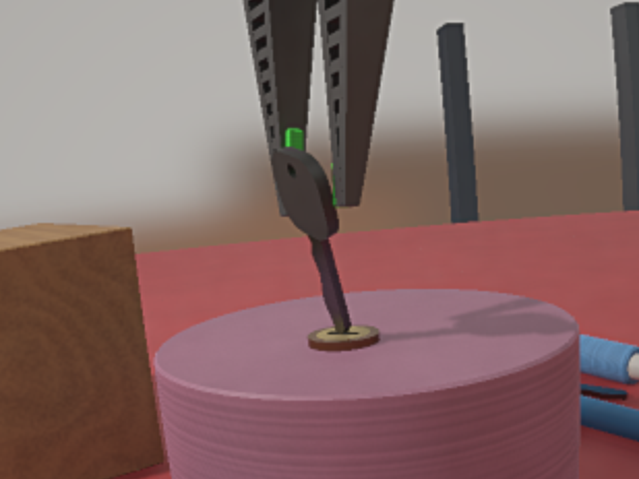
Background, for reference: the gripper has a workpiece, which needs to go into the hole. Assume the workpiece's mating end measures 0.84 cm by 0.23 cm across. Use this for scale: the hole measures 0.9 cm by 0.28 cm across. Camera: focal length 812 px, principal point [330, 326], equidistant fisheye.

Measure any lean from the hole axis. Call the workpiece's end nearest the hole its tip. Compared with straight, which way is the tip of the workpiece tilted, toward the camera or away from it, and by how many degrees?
Away from the camera, 20°

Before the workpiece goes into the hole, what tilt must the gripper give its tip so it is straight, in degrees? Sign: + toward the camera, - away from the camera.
+20°

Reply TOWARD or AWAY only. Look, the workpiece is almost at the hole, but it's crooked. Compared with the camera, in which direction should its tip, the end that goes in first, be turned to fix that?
TOWARD

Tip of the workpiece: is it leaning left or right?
Right.

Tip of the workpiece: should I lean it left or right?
Left.

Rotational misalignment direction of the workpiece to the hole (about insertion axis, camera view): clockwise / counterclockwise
clockwise

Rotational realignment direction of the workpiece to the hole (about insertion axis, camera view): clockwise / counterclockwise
counterclockwise
